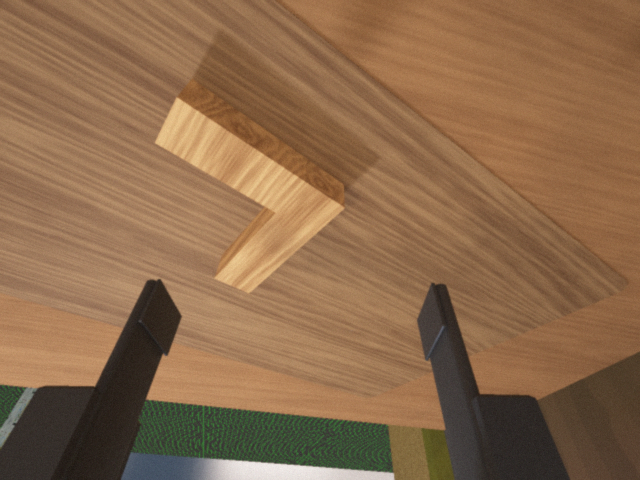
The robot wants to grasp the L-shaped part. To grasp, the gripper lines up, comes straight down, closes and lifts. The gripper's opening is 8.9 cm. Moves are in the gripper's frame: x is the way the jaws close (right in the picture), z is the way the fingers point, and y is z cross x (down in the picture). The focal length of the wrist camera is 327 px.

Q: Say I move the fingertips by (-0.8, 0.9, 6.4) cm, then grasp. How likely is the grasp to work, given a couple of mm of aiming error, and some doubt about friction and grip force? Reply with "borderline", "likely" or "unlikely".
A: likely
